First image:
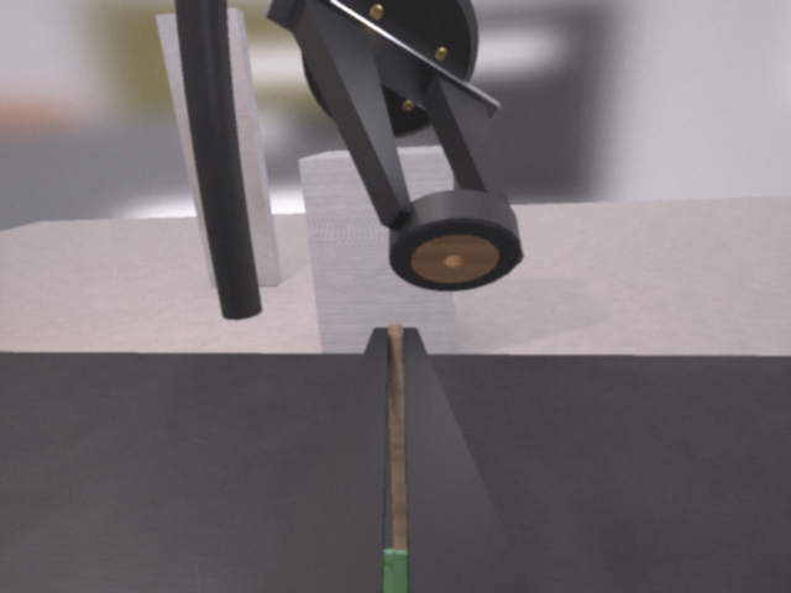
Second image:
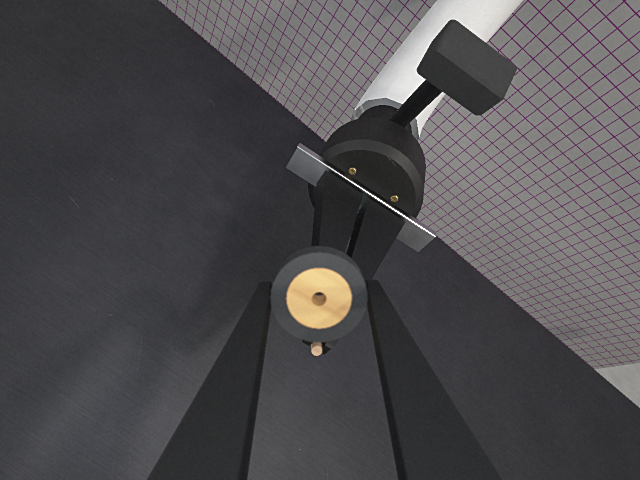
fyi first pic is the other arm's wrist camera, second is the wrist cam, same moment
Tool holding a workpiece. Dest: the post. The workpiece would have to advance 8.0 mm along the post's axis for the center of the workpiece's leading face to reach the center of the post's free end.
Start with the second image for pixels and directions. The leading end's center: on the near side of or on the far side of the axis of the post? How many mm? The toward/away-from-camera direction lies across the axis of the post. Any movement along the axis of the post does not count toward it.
near side, 31 mm
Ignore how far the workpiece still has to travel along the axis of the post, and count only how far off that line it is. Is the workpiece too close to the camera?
Yes.
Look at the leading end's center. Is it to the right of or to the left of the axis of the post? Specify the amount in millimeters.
right, 4 mm
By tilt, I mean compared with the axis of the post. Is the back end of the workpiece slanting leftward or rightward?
It slants leftward.
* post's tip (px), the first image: [394, 326]
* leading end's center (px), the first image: [454, 261]
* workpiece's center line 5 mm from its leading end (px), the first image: [453, 246]
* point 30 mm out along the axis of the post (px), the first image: [391, 245]
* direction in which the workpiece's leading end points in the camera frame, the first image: [0.00, 0.88, -0.48]
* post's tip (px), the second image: [316, 350]
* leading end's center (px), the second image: [318, 289]
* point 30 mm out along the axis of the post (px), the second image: [321, 393]
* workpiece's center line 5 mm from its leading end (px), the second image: [319, 294]
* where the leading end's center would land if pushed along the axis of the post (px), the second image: [317, 282]
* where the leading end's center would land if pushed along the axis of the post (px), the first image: [457, 287]
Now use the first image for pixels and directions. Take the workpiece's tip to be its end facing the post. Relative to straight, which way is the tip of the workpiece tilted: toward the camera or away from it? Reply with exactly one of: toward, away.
toward
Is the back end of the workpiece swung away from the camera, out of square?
Yes
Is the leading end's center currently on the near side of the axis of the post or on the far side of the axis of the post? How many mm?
near side, 25 mm
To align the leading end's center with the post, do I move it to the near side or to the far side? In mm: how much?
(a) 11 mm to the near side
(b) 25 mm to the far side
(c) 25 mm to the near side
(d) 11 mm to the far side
b
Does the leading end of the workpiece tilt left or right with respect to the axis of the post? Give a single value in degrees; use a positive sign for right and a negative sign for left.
-2
